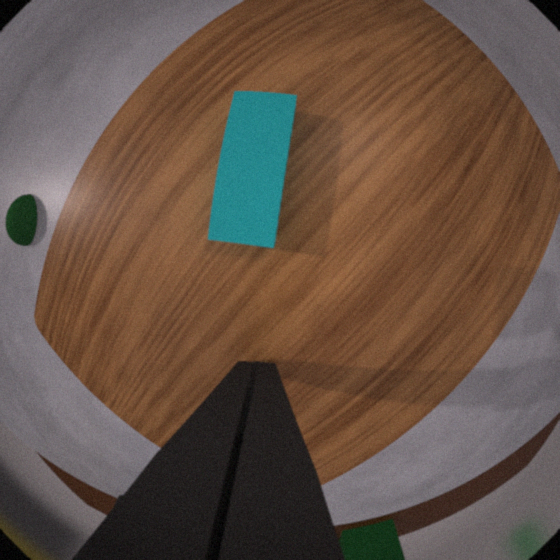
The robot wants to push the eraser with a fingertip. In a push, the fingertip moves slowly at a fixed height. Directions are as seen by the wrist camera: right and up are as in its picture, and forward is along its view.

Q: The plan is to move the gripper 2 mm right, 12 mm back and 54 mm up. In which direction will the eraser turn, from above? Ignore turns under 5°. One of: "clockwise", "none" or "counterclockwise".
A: none
